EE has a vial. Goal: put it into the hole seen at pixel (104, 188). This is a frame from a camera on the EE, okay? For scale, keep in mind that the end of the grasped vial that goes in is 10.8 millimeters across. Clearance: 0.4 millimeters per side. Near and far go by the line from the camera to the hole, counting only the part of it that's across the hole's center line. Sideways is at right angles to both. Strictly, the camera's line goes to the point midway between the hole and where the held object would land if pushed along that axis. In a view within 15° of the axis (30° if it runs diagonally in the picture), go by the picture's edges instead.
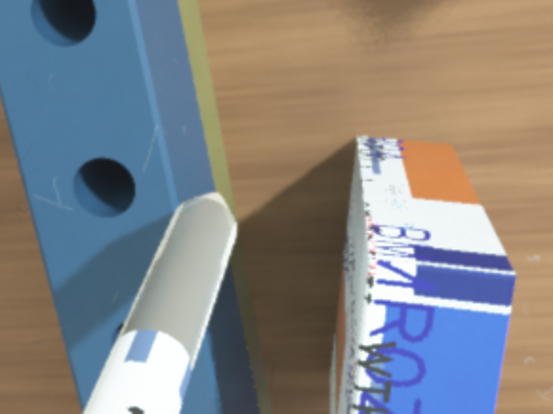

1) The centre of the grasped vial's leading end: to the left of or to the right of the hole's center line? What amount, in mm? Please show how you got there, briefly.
Tip at [214, 199], hole at [104, 188]
Gap along the axis ≈ 4.2 mm
Pushed straight in, it lands at [217, 190]
Its miss has a component of 104.4 px to the right
Scale that way ≈ 5.57 px/mm
Offset = 104.4 / 5.57 = 18.7 mm
Answer: right, 18.7 mm

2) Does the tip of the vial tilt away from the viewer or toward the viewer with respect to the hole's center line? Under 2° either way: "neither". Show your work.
Tip at [214, 199]
50 mm back along its center line: [145, 377]
If it were straight, that would be at [174, 338]
The difference has a component of 50.2 px away from the viewer
At about 6.8 px/mm, that's 50.2 / 6.8 = 7.4 mm
Its tail end leans asin(7.4 / 50) = 9° that way, so its tip points toward the viewer
Answer: toward

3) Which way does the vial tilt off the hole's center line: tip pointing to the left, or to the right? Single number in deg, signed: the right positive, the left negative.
1

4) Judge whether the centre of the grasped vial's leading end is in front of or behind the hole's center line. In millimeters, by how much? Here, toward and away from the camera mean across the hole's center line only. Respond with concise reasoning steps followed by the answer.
Tip at [214, 199], hole at [104, 188]
Gap along the axis ≈ 4.2 mm
Pushed straight in, it lands at [217, 190]
Its miss has a component of 43.7 px toward the viewer
Scale that way ≈ 5.17 px/mm
Offset = 43.7 / 5.17 = 8.5 mm
Answer: in front, 8.5 mm

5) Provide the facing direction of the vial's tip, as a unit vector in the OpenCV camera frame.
[0.24, -0.43, 0.87]
